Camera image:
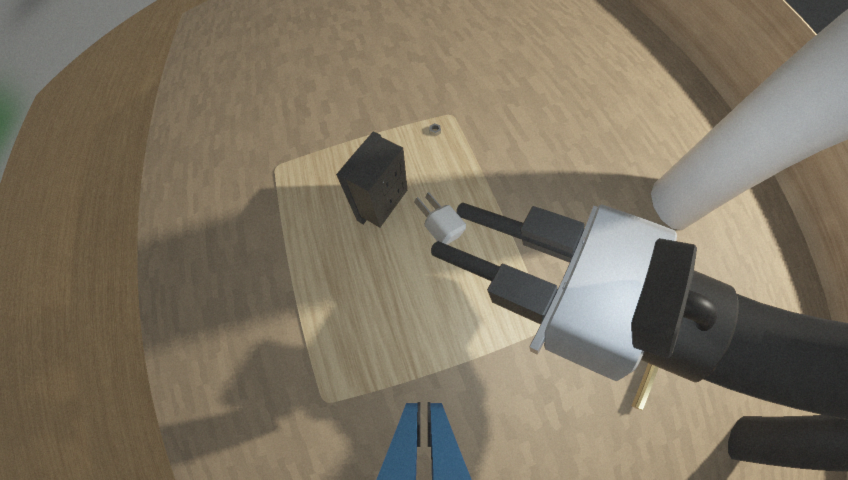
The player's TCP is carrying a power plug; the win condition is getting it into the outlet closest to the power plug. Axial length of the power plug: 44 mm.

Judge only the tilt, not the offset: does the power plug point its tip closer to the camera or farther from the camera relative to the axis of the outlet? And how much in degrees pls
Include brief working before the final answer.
If it were straight, the power plug would be seen about 75° from end-on
It's seen about 69° from end-on
Its rear end leans 75 - 69 = 6° closer to the camera, so its tip points farther from the camera
Answer: 6° farther
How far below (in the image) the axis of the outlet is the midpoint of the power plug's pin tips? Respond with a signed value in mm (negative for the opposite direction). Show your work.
Tip at [421, 196], outlet at [391, 179]
Gap along the axis ≈ 29.2 mm
Pushed straight in, it lands at [392, 181]
Its miss has a component of 1.4 px down in the image
Scale that way ≈ 1.18 px/mm
Offset = 1.4 / 1.18 = 1.2 mm
Answer: +1.2
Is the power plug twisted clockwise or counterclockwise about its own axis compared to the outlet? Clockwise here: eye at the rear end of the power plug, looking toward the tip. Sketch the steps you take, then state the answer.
Across its tip, its midline runs from [414, 199] to [427, 194]
Matched to the outlet, that would run from [414, 201] to [428, 192]
So it's rolled about 24° clockwise
Answer: Clockwise
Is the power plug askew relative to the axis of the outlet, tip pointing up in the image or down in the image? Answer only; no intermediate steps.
Up
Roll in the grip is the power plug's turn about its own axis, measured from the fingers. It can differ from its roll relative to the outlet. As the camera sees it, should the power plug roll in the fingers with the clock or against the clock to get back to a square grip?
against the clock
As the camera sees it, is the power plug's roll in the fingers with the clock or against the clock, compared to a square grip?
with the clock
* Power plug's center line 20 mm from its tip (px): [436, 214]
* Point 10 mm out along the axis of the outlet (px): [401, 184]
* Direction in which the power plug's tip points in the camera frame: [-0.61, -0.75, 0.25]
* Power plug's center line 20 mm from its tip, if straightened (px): [442, 208]
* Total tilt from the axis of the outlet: 21°
